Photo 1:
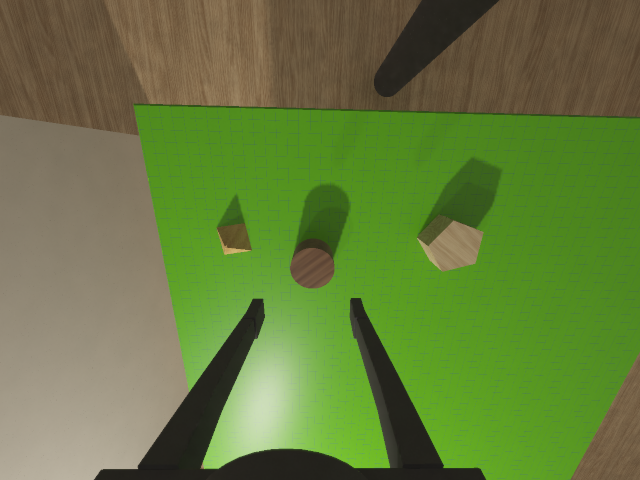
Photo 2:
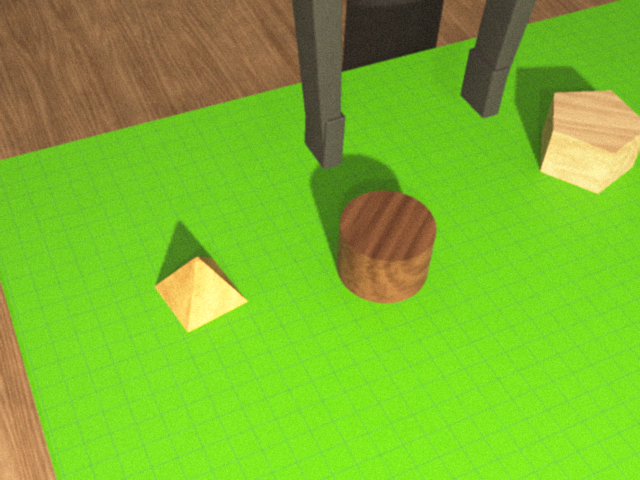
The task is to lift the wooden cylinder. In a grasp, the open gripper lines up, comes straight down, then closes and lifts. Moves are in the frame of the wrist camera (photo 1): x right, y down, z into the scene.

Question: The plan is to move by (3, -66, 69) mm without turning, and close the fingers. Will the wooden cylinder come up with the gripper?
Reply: No.

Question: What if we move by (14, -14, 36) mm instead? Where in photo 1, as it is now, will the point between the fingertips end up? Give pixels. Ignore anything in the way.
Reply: (323, 282)

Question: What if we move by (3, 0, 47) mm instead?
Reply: (312, 294)

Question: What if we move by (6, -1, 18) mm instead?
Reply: (314, 300)

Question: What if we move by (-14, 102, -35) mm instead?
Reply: (282, 479)

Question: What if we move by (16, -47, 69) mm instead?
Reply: (325, 246)

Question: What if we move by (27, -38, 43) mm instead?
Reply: (337, 256)

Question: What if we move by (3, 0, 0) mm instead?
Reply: (310, 308)

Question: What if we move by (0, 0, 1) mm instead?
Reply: (307, 307)
